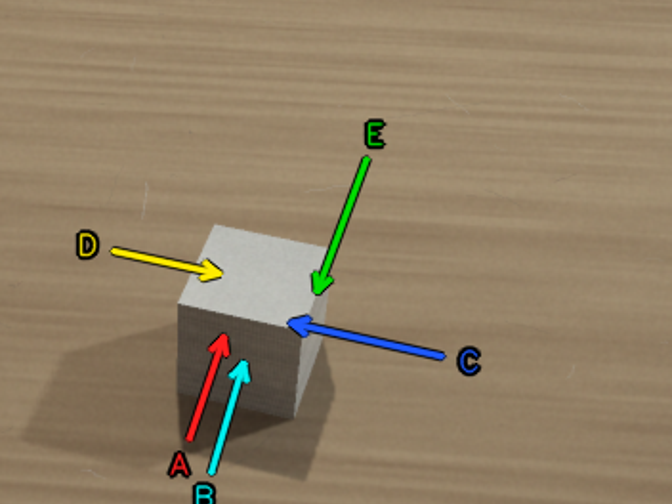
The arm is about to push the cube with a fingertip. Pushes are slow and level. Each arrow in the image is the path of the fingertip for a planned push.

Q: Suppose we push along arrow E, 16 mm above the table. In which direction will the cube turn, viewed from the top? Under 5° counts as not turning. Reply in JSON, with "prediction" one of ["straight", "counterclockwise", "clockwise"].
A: {"prediction": "clockwise"}

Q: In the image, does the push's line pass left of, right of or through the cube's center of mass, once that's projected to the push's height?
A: Right of it

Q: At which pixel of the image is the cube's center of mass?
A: (253, 321)

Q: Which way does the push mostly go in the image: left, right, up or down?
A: down

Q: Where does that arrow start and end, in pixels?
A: From (366, 159) to (317, 291)
